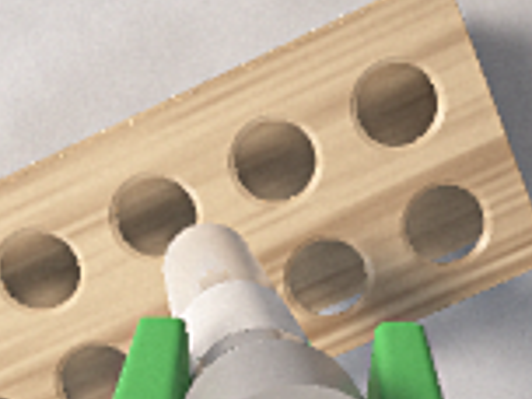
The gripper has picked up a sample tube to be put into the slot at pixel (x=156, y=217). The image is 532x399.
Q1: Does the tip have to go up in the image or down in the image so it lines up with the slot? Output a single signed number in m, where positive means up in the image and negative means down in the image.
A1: 0.0017

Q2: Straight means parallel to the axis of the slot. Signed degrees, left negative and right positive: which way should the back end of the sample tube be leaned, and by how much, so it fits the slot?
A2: -6.0°
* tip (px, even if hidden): (208, 266)
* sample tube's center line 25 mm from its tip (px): (221, 299)
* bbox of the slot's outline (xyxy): [115, 177, 197, 257]
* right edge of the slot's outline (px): (197, 217)
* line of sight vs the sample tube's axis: 14.3°
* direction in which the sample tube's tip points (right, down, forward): [-0.15, -0.28, 0.95]

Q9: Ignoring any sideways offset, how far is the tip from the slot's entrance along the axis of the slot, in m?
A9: Hard to tell from nearly end-on: roughly 0.0380 to 0.0620 m. A look from the side would help.
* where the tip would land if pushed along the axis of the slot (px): (211, 223)
